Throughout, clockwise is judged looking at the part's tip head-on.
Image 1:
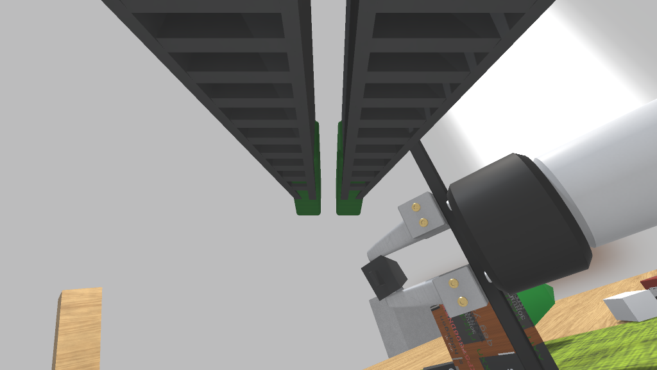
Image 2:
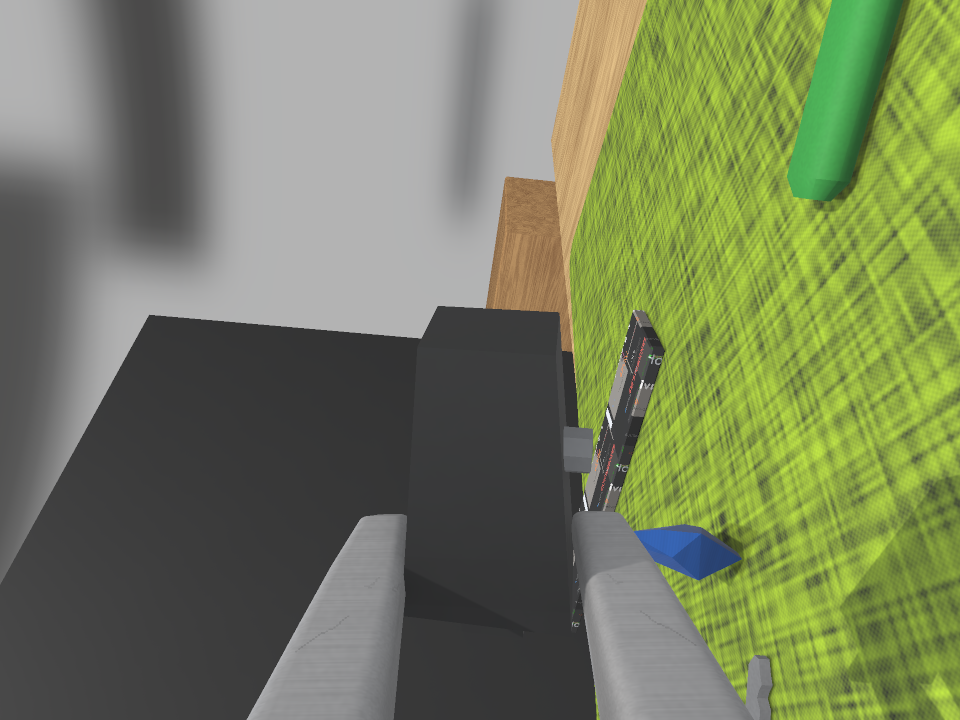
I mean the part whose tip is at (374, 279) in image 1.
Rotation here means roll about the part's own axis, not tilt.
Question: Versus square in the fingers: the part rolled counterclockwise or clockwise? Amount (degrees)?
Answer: Counterclockwise, 9°
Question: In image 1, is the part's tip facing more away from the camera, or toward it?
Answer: Toward
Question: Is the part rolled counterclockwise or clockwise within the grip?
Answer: Counterclockwise
